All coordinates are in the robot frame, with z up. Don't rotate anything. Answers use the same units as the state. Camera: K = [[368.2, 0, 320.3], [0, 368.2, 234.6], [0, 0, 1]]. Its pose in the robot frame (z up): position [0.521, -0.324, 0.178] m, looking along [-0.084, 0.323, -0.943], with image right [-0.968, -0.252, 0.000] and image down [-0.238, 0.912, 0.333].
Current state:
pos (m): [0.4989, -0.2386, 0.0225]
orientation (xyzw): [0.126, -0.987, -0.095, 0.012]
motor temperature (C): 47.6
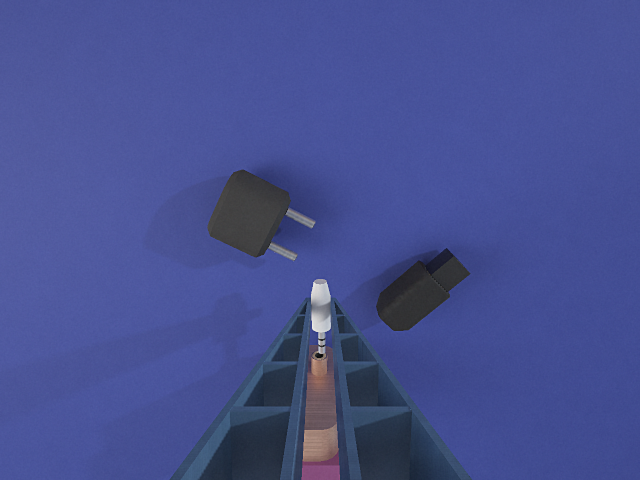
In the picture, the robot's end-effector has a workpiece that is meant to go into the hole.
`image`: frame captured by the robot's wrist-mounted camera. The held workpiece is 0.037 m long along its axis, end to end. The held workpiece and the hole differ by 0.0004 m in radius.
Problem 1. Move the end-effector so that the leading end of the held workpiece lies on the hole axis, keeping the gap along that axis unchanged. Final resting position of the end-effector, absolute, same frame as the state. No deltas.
[0.5002, -0.2383, 0.0212]
